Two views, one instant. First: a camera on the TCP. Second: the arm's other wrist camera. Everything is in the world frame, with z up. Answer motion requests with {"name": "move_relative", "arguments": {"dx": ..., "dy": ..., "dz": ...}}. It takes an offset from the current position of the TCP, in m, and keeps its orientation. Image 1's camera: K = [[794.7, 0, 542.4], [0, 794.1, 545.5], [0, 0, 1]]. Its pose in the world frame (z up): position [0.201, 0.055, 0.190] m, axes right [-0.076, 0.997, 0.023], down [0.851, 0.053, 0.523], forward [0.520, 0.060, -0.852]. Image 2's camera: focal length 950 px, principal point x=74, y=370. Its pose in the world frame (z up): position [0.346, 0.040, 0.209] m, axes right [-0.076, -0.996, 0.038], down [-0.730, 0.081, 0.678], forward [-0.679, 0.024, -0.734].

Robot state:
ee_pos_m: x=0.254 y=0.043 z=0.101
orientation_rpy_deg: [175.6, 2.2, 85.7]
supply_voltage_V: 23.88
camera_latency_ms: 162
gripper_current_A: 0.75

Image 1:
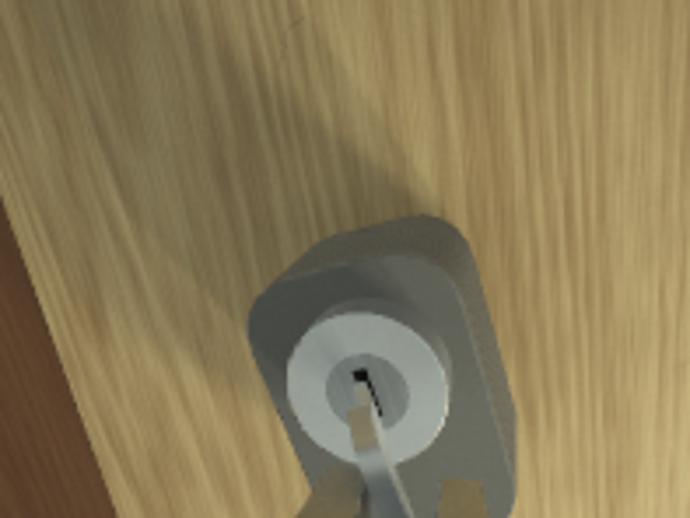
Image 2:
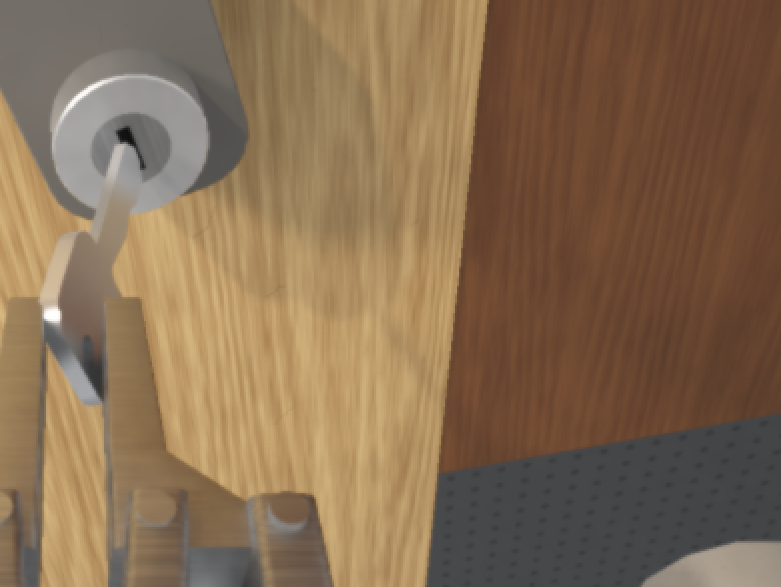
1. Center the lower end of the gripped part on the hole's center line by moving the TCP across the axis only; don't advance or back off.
{"name": "move_relative", "arguments": {"dx": 0.000, "dy": 0.000, "dz": 0.000}}
